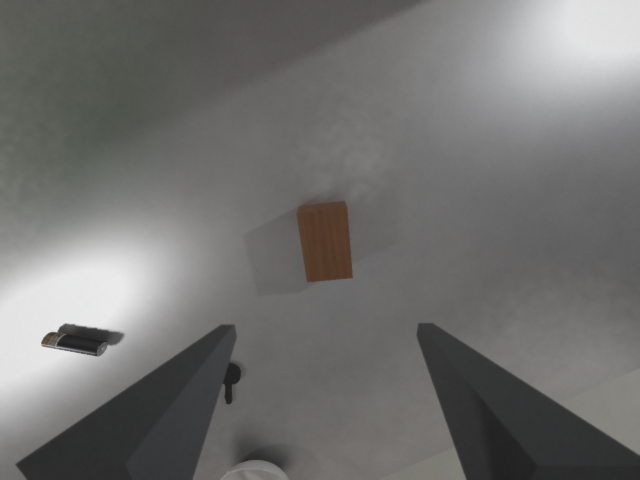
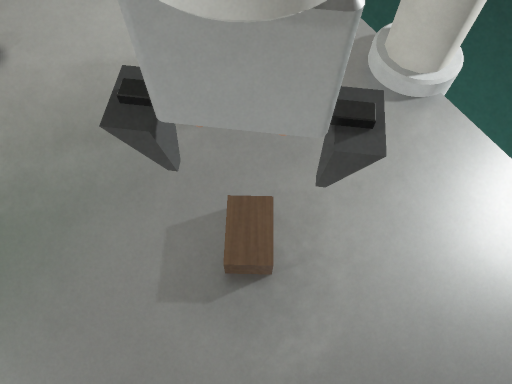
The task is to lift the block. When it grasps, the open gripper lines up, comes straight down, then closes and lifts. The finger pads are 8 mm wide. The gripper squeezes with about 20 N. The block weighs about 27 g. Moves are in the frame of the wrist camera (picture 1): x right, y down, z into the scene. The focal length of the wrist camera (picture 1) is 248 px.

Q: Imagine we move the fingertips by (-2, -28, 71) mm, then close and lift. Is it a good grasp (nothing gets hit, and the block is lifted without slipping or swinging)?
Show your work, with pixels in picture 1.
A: Open fingertips: (267, 255) and (375, 254)
Their height above the table: 31 mm
Way in: clear.
Between the pads: nothing. They close 8 mm short of it.
Answer: No.
